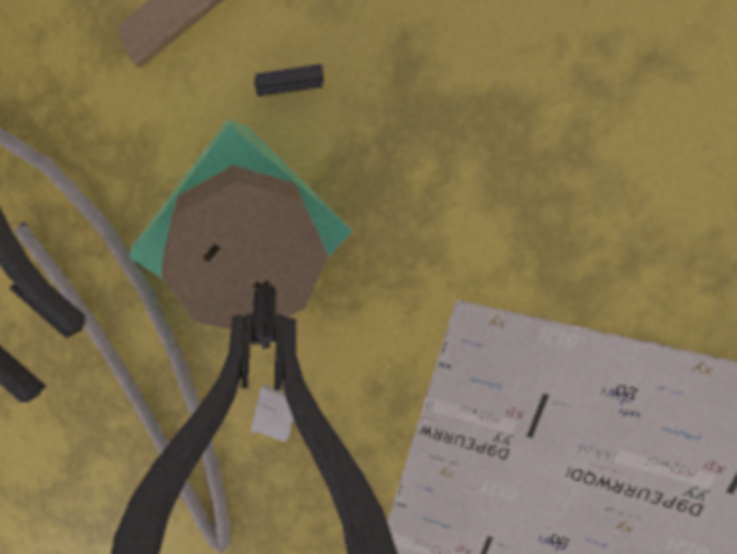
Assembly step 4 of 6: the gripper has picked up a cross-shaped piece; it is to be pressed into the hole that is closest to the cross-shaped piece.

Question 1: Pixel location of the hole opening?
[262, 289]

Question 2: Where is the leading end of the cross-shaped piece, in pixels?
[265, 290]

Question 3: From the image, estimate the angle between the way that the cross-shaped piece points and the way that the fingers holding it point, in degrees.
0

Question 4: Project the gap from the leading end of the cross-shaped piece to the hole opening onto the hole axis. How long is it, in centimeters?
1.20 cm

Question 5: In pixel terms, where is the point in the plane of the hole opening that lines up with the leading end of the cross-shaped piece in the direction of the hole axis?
[262, 274]

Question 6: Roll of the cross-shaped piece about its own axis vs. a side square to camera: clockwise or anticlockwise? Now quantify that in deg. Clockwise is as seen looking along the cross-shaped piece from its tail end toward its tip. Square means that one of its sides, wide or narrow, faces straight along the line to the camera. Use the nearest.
19° anticlockwise

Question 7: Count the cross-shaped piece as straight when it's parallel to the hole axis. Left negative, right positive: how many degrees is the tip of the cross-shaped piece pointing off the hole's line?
9°

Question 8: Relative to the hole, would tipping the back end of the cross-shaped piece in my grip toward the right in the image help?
Yes

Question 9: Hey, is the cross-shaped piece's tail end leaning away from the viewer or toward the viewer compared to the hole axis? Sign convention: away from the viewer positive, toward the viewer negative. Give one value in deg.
8

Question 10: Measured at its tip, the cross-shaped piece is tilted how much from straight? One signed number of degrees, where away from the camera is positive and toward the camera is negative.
-8°

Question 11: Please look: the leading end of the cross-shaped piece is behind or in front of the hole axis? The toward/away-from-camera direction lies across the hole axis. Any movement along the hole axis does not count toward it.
In front

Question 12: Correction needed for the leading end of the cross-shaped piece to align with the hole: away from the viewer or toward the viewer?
Away

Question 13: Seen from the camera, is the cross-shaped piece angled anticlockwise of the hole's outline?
No

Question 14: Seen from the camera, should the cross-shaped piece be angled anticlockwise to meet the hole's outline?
Yes
